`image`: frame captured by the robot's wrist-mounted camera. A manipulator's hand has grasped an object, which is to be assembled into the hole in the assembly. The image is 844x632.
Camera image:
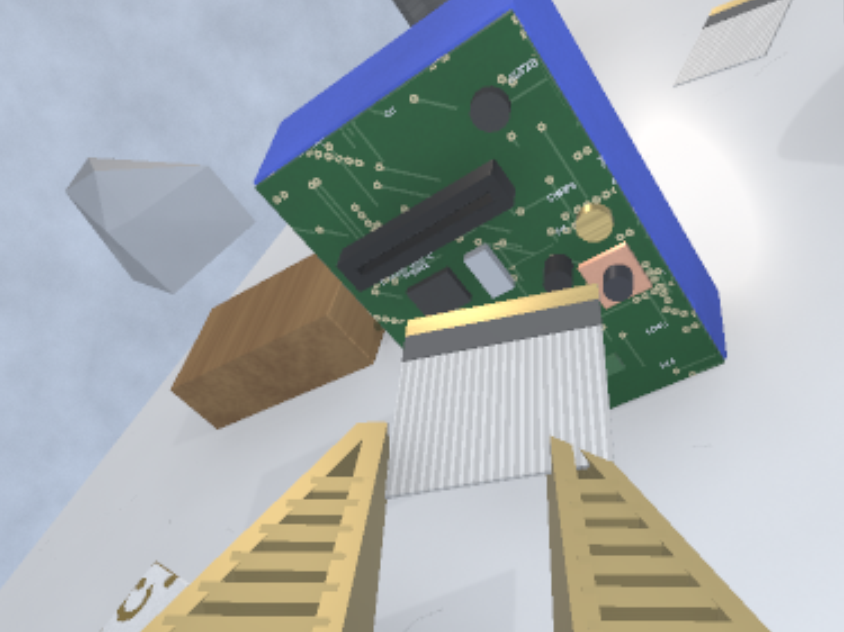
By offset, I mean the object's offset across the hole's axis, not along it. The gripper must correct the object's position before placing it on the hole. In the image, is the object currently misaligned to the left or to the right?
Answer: To the right
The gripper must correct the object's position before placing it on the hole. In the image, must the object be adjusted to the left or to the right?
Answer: To the left
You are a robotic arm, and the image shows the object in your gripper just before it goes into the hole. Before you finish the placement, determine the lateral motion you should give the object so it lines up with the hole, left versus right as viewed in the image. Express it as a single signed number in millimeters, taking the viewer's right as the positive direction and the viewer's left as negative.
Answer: -14.9 mm
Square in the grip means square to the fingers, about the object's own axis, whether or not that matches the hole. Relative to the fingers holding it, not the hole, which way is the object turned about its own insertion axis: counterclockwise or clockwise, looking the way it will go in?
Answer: Counterclockwise
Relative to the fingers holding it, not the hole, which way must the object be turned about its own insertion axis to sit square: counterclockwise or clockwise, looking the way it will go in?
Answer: Clockwise
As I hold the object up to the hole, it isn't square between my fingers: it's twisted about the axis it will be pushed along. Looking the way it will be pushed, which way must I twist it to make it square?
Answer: Clockwise
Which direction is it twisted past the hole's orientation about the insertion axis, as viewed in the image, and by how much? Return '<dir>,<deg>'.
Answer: clockwise,20
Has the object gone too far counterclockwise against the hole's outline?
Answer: No
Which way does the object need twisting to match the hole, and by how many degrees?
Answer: Counterclockwise, 20°
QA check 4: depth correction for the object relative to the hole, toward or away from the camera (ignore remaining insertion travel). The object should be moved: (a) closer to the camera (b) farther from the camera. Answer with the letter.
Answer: b
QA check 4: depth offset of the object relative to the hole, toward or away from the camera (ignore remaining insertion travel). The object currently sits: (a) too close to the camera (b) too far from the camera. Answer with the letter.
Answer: a
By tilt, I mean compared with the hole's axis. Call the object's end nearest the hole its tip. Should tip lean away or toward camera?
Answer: toward
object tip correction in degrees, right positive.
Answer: 3
